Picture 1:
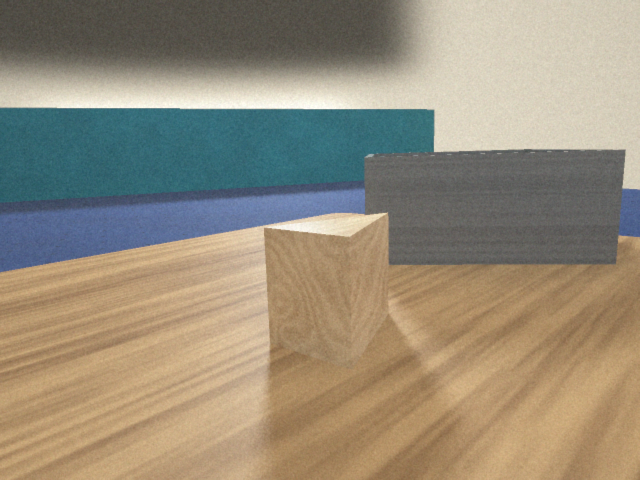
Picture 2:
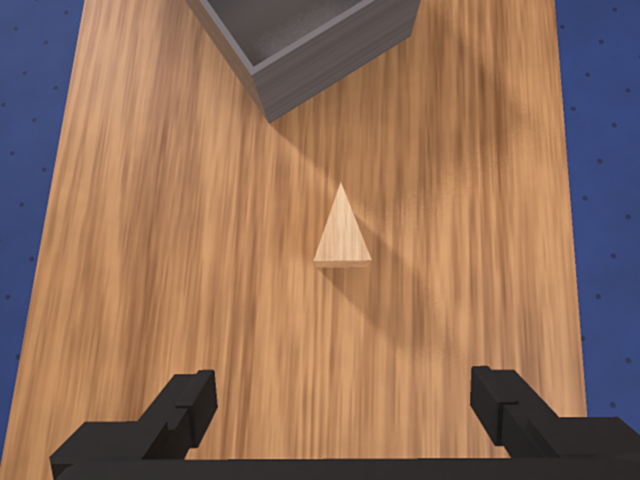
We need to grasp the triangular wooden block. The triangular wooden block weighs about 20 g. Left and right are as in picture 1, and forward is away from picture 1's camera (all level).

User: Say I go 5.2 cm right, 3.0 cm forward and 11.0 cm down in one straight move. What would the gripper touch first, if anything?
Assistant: Nothing
